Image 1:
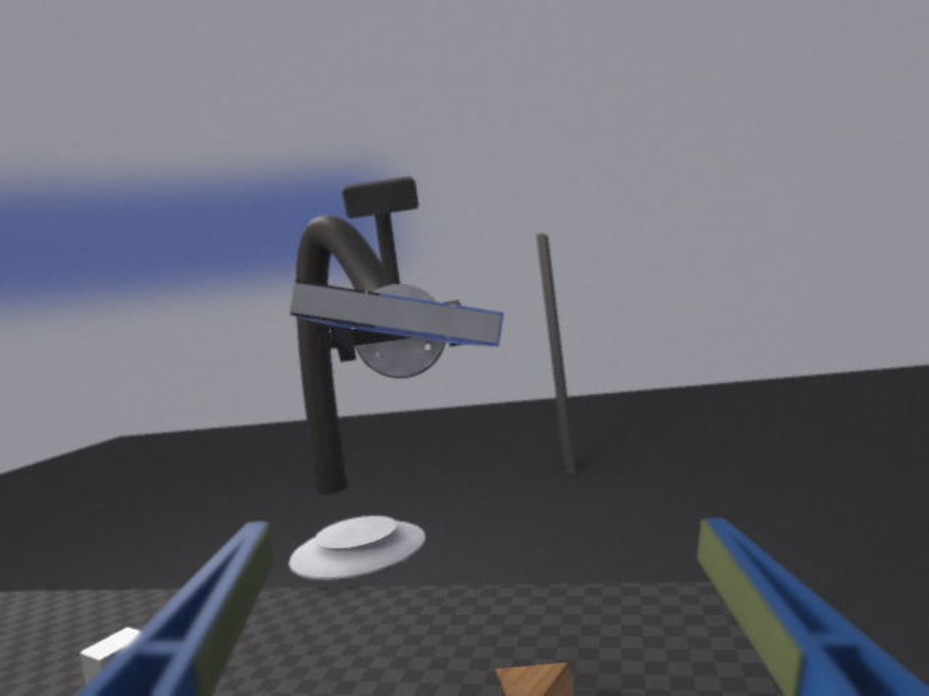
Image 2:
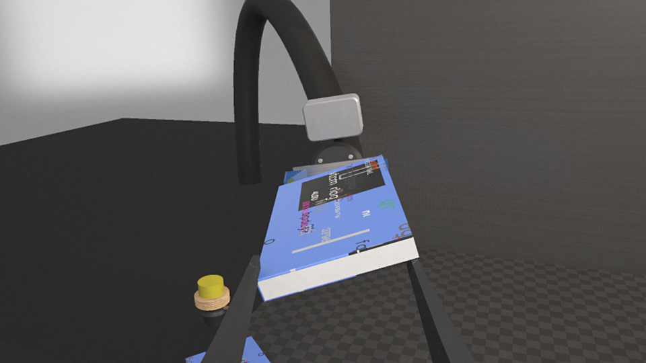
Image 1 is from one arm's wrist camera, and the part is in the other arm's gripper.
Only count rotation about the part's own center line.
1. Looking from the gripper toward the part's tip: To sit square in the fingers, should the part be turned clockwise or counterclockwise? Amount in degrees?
clockwise, 16°

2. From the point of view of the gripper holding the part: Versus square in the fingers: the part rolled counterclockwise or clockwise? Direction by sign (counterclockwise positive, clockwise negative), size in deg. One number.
16

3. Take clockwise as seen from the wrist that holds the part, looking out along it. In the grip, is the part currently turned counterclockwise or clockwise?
counterclockwise

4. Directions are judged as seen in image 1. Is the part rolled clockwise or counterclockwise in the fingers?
clockwise
